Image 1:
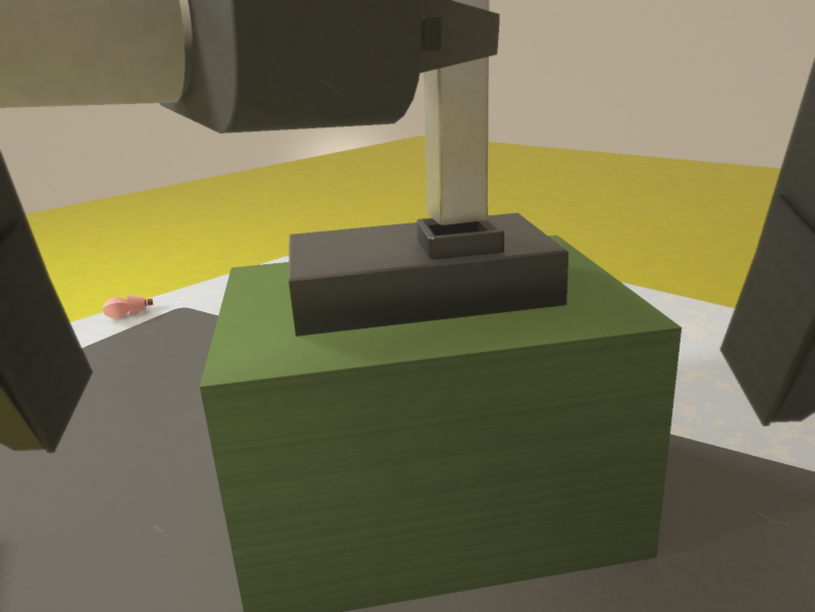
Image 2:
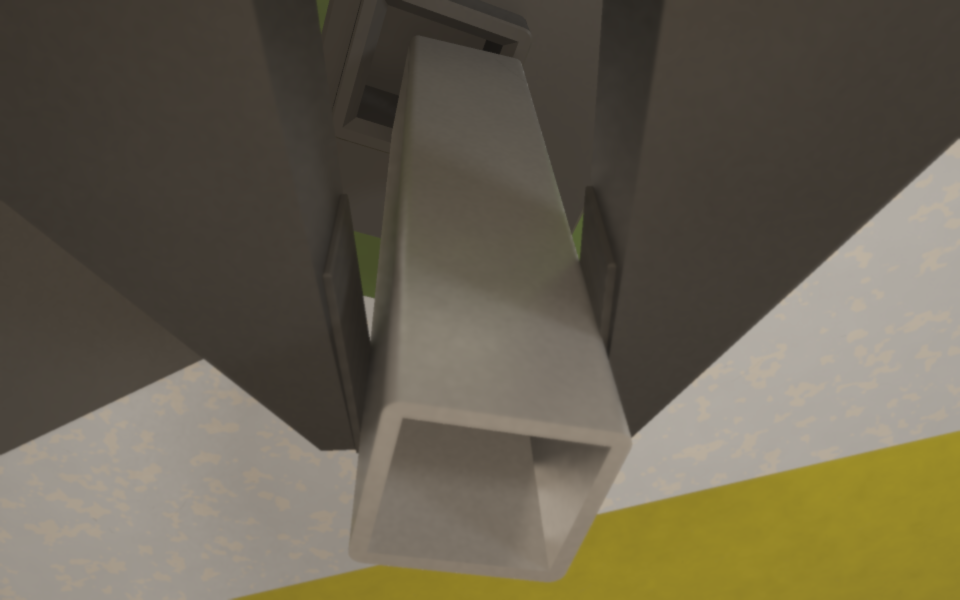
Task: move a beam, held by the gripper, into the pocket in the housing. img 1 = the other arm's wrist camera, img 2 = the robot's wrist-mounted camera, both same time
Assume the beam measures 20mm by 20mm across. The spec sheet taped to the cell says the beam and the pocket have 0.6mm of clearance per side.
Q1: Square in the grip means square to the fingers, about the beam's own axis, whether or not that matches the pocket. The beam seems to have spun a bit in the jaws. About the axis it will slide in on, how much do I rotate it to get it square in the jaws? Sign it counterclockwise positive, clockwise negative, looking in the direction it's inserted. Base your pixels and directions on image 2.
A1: 15.3°
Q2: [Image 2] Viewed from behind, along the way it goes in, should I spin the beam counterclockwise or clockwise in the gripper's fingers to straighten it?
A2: counterclockwise
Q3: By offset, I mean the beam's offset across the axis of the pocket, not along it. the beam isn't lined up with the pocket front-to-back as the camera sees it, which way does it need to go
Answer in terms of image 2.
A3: forward, toward the camera
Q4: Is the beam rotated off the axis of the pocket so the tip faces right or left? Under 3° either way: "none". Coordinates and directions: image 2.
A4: none
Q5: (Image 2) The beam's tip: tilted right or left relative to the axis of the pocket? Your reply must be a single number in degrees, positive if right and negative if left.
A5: 1.1
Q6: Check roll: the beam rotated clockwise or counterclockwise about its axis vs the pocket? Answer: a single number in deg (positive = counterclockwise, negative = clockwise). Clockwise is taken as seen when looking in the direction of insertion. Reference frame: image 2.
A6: 6.0
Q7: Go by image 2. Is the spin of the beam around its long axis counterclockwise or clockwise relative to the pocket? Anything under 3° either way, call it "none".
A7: counterclockwise
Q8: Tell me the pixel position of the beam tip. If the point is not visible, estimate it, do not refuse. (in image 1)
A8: (456, 216)
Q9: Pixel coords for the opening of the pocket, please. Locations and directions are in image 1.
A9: (458, 224)
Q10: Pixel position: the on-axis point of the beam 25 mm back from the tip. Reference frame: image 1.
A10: (456, 154)
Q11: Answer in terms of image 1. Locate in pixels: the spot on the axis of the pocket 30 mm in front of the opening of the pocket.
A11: (456, 149)
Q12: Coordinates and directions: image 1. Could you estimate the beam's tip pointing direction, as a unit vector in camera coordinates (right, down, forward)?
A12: [0.04, 0.92, 0.39]
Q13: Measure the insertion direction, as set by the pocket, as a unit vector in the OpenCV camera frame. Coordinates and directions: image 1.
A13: [0.05, 0.92, 0.38]
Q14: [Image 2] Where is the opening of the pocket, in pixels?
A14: (428, 85)
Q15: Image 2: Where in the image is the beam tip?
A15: (455, 101)
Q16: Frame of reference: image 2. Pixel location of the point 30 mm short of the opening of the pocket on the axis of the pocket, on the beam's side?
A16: (431, 157)
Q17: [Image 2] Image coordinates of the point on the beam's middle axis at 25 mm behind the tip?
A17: (459, 163)
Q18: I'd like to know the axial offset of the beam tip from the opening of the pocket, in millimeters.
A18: 2.1
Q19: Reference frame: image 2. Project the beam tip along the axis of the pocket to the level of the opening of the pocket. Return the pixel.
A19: (454, 97)
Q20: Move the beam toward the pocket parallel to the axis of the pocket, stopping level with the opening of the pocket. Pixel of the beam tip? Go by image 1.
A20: (457, 221)
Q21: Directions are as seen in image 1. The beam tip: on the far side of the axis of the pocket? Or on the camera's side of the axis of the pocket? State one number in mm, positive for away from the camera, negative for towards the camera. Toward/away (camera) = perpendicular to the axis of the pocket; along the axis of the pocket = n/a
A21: 5.2
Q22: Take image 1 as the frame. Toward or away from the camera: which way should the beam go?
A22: Toward the camera
